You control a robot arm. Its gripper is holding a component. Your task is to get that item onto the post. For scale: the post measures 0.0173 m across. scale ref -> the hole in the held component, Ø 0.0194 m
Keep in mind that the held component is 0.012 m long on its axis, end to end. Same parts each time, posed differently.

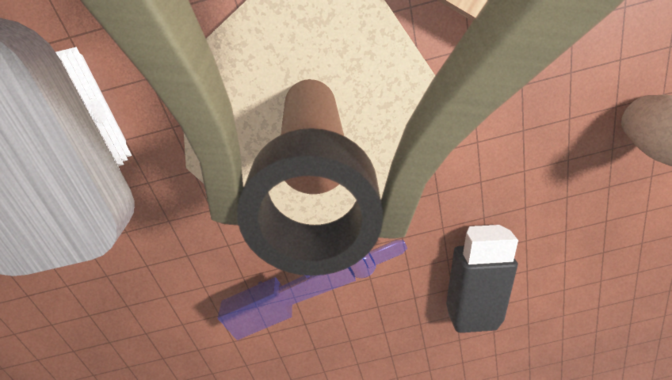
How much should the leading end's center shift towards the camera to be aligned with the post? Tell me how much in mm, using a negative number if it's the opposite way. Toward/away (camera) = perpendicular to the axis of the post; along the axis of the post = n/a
0

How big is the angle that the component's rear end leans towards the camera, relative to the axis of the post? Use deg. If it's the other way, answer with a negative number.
-3

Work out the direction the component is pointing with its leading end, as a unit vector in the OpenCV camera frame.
[-0.01, -0.52, 0.85]

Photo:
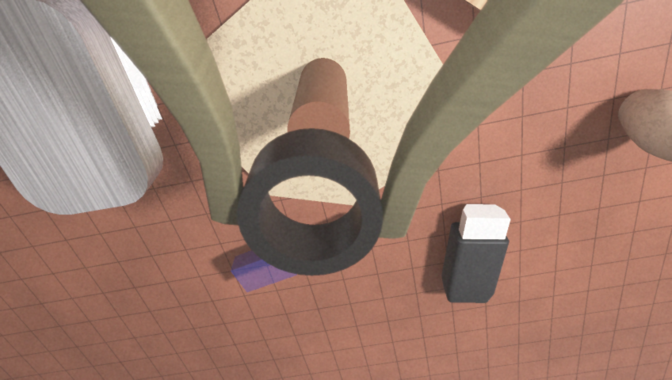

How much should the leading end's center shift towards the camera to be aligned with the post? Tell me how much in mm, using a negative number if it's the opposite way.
0

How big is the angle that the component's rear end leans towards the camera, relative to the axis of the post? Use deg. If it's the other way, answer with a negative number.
0

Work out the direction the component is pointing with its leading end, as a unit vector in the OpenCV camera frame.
[-0.01, -0.52, 0.85]

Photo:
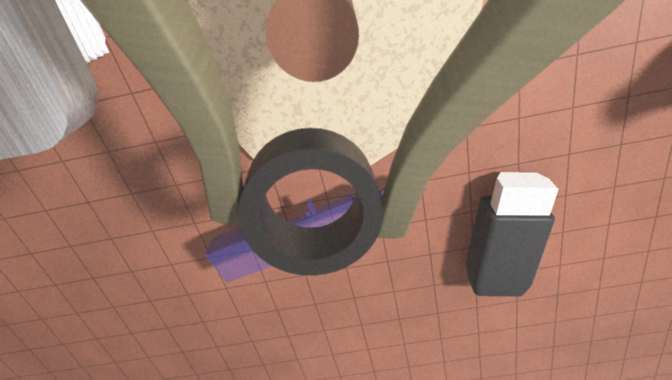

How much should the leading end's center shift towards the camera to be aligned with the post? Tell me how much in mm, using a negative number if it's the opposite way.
30

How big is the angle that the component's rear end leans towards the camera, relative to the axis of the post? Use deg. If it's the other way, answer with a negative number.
6

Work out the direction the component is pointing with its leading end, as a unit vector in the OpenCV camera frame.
[-0.08, -0.44, 0.89]

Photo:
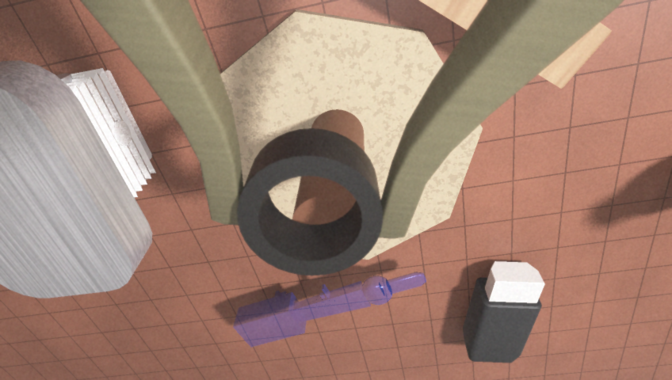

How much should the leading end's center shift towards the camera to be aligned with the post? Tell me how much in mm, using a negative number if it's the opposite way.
-11

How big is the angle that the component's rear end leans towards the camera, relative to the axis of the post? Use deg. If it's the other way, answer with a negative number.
3

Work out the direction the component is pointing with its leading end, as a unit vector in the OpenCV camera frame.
[-0.01, -0.52, 0.85]

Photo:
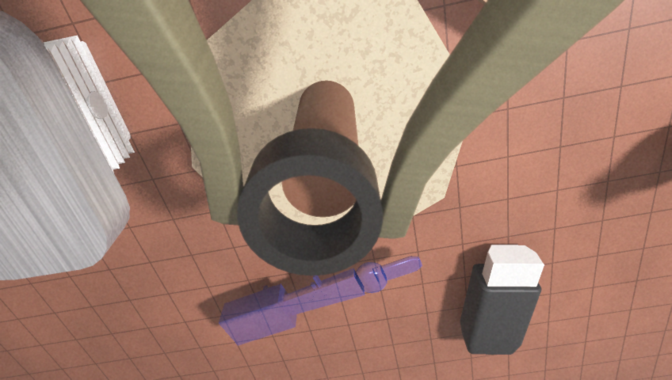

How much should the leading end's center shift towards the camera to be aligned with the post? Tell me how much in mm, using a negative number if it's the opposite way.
1

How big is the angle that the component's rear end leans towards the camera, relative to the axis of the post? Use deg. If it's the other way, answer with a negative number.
0

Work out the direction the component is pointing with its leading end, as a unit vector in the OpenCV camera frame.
[-0.01, -0.52, 0.86]

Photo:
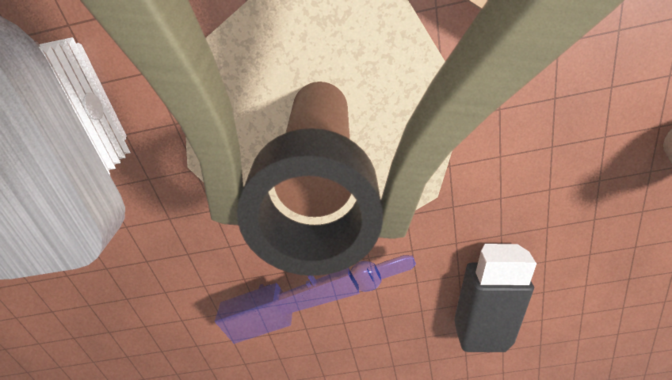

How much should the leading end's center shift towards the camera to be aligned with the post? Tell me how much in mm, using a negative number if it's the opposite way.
0

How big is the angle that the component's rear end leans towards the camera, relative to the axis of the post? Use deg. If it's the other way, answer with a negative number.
0

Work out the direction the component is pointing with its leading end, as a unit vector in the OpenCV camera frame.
[-0.01, -0.52, 0.85]
